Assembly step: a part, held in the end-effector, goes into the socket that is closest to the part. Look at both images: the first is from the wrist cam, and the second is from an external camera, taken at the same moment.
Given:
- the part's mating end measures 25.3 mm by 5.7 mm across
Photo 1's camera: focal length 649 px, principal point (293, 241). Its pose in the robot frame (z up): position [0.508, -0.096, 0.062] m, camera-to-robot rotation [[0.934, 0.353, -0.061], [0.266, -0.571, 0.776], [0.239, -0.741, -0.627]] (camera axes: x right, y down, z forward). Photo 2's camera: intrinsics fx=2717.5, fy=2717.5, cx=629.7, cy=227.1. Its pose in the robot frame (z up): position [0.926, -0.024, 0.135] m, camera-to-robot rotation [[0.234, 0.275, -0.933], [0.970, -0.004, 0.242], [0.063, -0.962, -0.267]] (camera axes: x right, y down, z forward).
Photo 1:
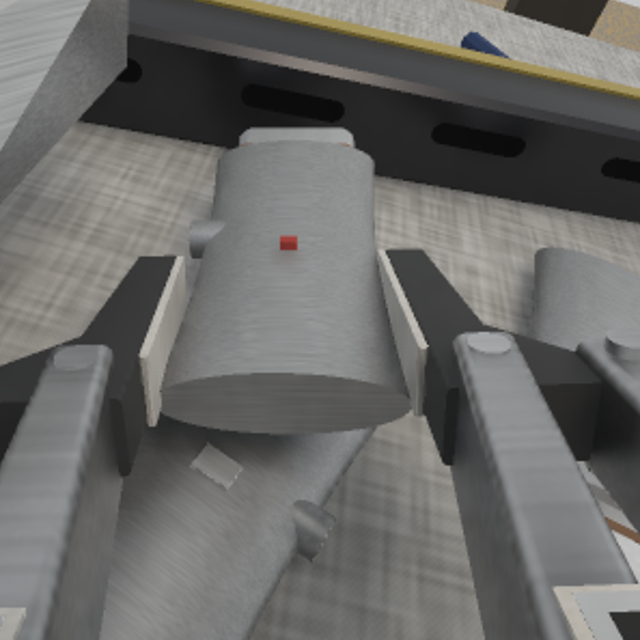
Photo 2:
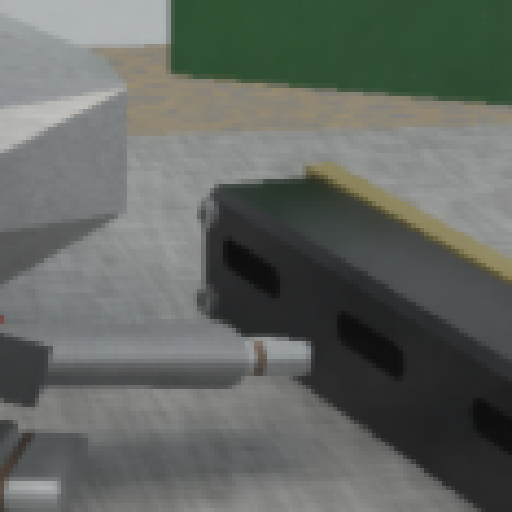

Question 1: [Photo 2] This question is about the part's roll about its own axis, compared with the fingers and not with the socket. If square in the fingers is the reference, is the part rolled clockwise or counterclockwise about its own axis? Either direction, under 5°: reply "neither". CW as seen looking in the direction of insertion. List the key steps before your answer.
Across its leading end, its midline runs from (284, 371) to (285, 339)
Square in the fingers, that would run from (284, 371) to (285, 339)
So it's rolled about 0°
Answer: neither
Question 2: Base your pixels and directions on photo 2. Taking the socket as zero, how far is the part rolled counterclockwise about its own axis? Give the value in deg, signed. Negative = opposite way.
14
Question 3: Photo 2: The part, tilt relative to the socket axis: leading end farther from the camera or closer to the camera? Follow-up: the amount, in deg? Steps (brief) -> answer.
Leading end at (285, 355)
30 mm back along its center line: (111, 355)
If it were straight, that would be at (116, 377)
The difference has a component of 4.0 px farther from the camera
At about 2.21 px/mm, that's 4.0 / 2.21 = 1.8 mm
Its tail end leans asin(1.8 / 30) = 3° that way, so its leading end points closer to the camera
Answer: 3° closer
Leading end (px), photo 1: (296, 139)
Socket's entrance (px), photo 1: (293, 103)
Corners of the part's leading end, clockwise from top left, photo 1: (243, 127), (350, 127), (349, 150), (244, 149)
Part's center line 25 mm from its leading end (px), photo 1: (293, 195)
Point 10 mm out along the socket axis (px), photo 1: (295, 125)
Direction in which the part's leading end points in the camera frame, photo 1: [0.03, -0.56, 0.82]
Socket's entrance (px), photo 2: (369, 344)
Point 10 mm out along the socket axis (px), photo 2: (316, 351)
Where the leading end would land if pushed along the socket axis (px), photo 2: (370, 345)
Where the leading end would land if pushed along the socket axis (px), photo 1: (293, 103)
